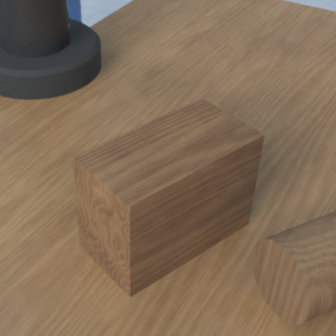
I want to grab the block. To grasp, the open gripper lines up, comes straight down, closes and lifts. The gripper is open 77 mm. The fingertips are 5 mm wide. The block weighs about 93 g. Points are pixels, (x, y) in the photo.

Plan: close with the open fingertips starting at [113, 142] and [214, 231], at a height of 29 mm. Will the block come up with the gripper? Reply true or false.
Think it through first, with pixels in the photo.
Way in: clear.
The fingers overlap it by 25 mm from their tips.
Width at the pads: 39 mm
Once gripped, the pads press on it head-on.
Weight: about 93 g
Center of mass: [167, 193], 2 mm horizontally from the middle of where it's gripped
The pads can hold that.
Answer: true
